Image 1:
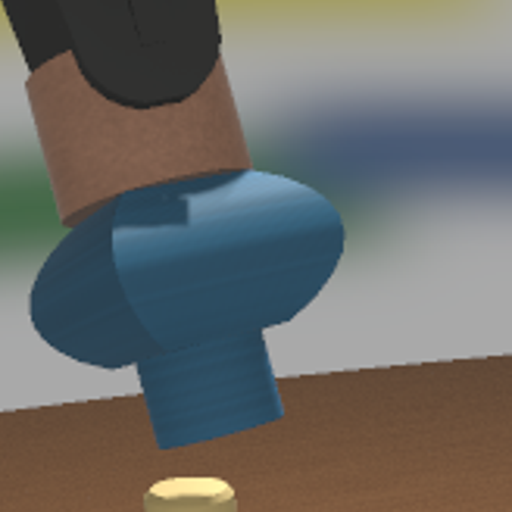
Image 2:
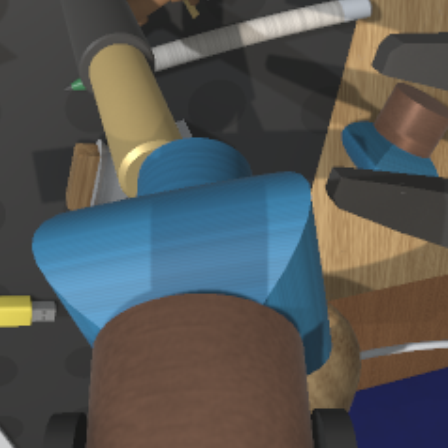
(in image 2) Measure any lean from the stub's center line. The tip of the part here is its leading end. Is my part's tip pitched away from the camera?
No.
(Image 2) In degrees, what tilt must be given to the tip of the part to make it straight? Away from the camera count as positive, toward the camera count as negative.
+6°
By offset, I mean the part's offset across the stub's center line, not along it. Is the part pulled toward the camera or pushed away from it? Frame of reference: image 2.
pulled
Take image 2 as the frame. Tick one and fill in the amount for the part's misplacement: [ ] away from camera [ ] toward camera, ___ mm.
Toward camera, 2.8 mm
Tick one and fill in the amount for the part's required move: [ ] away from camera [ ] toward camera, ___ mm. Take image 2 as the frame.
Away from camera, 2.8 mm
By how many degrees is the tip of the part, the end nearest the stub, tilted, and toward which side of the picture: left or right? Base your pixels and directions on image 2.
15° to the right
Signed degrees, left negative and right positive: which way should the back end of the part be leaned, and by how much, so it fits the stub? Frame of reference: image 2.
+15°
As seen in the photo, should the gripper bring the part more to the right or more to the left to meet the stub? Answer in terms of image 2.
It should bring it more to the left.
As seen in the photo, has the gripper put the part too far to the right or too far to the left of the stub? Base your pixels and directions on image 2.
It has put it too far to the right.
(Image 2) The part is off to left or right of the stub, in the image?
Right
